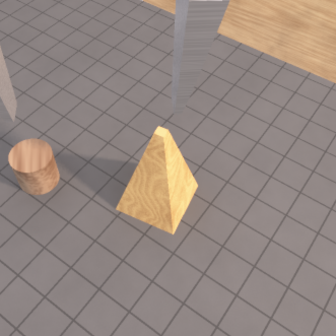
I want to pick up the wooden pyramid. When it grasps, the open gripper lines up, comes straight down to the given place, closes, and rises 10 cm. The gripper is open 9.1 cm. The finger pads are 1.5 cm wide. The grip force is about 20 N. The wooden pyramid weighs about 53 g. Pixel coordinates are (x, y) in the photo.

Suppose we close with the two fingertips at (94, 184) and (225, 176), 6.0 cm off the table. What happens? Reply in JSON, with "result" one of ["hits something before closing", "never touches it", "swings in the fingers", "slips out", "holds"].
{"result": "never touches it"}
